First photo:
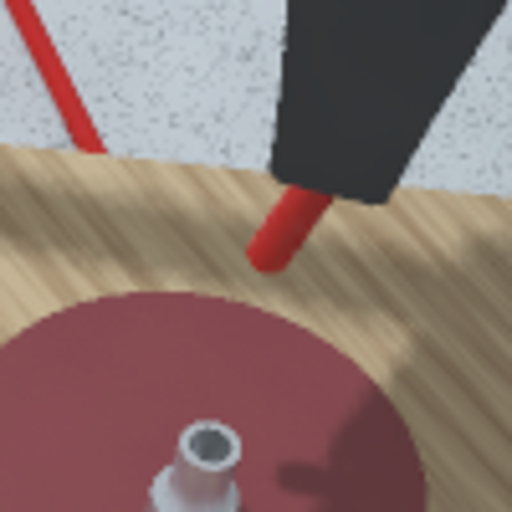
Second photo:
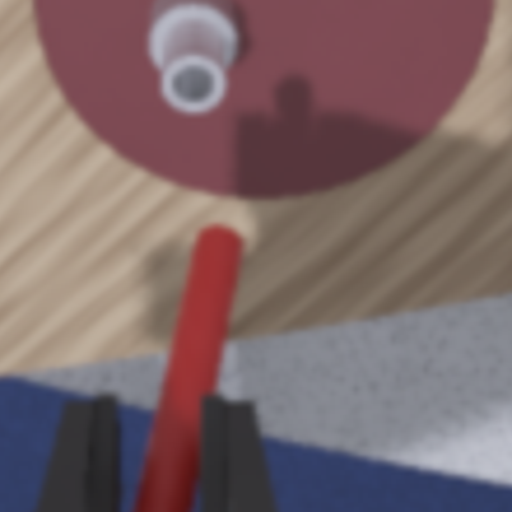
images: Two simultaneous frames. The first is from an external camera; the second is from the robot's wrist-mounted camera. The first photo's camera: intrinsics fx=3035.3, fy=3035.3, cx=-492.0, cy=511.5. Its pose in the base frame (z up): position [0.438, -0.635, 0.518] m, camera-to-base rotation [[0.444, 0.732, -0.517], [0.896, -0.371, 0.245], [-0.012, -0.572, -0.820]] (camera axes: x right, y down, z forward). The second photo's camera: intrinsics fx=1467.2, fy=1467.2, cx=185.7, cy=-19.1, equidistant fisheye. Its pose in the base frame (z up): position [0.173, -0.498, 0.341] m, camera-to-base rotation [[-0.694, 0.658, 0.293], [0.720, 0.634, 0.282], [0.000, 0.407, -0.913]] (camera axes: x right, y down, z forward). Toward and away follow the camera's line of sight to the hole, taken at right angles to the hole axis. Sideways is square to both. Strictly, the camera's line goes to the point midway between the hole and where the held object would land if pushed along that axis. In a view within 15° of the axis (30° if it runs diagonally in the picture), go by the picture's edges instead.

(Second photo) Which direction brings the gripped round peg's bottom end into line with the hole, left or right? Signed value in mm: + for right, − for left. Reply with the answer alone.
-3.0
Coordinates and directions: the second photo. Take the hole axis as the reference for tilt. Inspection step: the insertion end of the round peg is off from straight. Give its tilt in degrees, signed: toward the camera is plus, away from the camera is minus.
9°
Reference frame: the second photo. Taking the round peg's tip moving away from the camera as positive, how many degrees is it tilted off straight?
-9°
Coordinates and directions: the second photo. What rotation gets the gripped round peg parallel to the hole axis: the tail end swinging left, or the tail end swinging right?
Right
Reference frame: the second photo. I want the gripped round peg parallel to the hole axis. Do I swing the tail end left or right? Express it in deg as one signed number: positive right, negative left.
+9
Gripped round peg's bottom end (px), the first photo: (268, 255)
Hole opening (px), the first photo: (210, 445)
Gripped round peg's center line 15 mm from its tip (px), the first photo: (304, 202)
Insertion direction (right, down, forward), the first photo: [0.01, 0.57, 0.82]
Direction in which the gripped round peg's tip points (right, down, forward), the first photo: [-0.09, 0.39, 0.92]
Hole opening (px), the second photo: (193, 84)
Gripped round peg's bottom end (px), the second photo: (219, 242)
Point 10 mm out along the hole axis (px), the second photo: (193, 117)
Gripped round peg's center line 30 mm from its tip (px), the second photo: (179, 433)
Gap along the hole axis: 40.8 mm
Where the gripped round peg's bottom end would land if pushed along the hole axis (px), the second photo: (214, 84)
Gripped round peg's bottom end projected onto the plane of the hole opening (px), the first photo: (215, 430)
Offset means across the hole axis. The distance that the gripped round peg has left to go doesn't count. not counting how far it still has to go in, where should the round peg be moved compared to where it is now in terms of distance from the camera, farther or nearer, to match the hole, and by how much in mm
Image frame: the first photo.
nearer, 3.0 mm
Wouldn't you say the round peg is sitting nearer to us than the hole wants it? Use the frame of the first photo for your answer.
No
